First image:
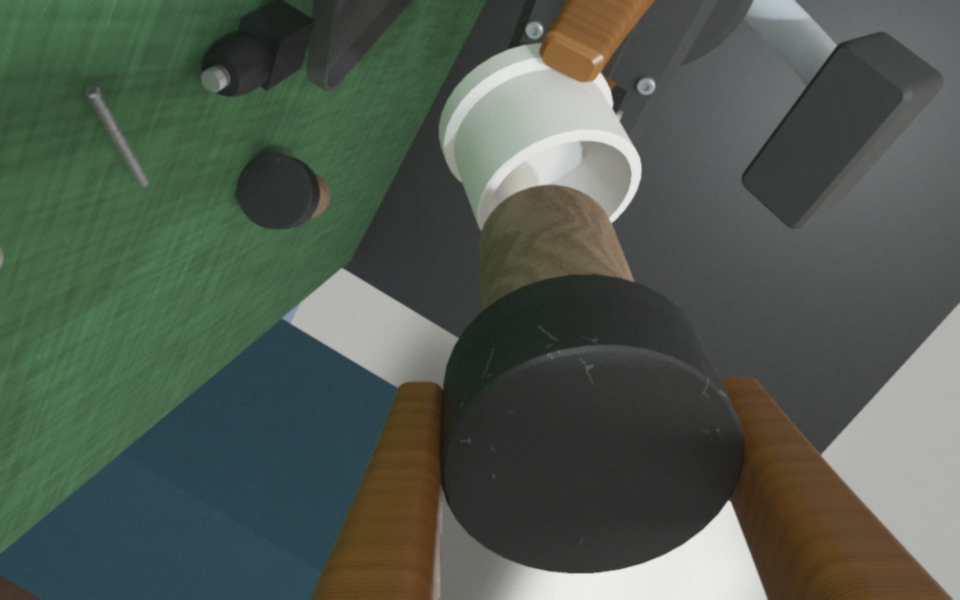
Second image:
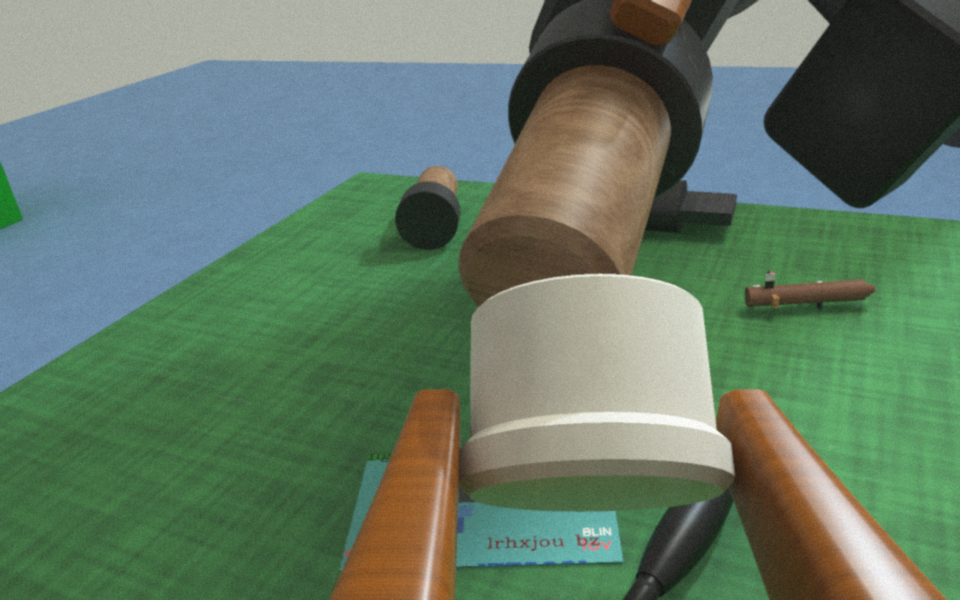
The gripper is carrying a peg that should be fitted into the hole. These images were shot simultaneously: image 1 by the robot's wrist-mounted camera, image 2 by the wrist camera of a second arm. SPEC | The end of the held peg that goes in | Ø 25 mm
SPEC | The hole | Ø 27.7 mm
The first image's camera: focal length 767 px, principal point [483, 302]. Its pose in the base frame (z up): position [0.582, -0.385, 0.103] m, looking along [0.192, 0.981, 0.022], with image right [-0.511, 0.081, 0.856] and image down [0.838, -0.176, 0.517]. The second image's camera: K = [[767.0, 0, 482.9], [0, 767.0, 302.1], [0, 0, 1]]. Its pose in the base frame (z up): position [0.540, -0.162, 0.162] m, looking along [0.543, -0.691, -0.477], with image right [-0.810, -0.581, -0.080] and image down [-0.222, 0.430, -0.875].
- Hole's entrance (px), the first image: [560, 198]
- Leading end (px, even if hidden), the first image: [545, 243]
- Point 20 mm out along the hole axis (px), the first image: [599, 283]
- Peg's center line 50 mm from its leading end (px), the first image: [580, 416]
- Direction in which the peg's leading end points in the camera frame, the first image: [-0.02, -0.51, 0.86]
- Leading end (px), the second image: [535, 292]
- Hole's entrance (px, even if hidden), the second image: [584, 319]
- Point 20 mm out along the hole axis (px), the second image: [578, 194]
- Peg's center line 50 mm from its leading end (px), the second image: [607, 111]
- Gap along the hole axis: 5.1 mm
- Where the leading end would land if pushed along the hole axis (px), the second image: [536, 325]
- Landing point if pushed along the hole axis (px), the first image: [536, 223]
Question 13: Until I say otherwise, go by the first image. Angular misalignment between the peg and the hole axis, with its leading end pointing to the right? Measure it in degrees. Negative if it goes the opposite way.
+5
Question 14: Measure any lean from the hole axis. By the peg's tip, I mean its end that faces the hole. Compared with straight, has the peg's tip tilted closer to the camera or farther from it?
Farther from the camera.
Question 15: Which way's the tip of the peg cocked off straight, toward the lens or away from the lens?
Away
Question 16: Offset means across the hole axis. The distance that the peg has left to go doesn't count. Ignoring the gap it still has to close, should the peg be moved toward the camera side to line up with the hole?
Yes
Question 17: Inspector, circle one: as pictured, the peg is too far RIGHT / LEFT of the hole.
Left
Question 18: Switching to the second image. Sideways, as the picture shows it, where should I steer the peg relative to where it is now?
Further right
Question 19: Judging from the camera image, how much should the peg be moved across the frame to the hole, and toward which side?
6.8 mm toward the right
